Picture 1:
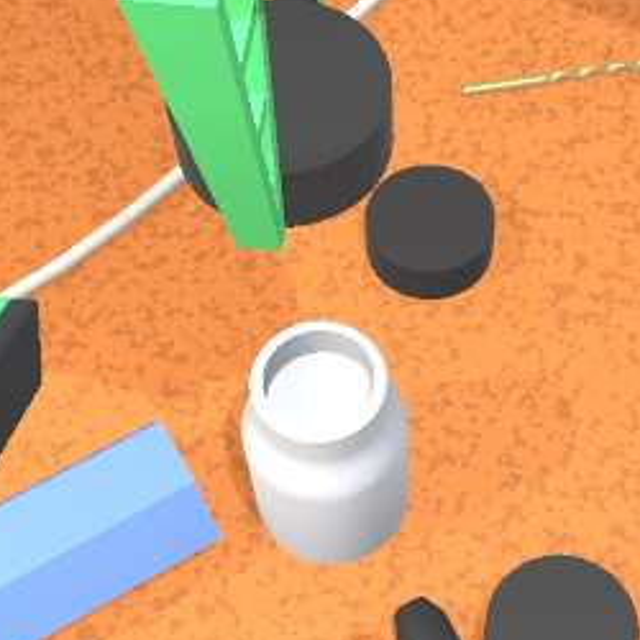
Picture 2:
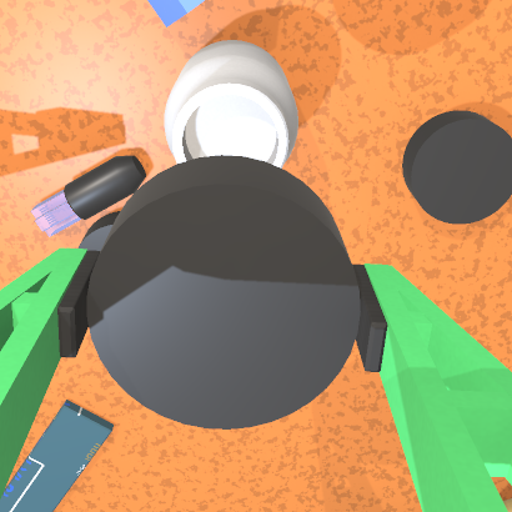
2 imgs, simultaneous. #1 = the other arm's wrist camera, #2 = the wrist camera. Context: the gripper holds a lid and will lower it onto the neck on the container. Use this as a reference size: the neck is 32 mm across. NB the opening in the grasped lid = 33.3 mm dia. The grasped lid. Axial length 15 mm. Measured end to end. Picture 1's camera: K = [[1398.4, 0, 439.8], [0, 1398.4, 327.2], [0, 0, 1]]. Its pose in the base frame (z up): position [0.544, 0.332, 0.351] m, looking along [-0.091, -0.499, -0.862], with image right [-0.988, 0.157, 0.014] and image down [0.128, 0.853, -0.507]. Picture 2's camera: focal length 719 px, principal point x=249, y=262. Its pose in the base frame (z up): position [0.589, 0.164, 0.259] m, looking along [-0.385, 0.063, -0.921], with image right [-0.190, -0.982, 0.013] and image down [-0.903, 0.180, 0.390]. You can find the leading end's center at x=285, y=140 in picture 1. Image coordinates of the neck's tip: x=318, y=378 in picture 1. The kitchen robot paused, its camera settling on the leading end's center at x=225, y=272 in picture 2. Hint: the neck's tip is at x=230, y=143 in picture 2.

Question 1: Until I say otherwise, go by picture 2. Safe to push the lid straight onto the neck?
Yes. It's lined up and straight, so push it straight on.
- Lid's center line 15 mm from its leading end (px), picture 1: x=278, y=84
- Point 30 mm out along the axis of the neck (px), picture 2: x=228, y=173
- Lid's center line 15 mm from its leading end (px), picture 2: x=224, y=314
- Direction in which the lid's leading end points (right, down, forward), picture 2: [-0.02, -0.39, 0.92]
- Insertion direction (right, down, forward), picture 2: [-0.01, -0.39, 0.92]
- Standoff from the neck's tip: 88.4 mm
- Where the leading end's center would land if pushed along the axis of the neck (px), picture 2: x=231, y=141
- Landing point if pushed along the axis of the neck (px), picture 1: x=316, y=377
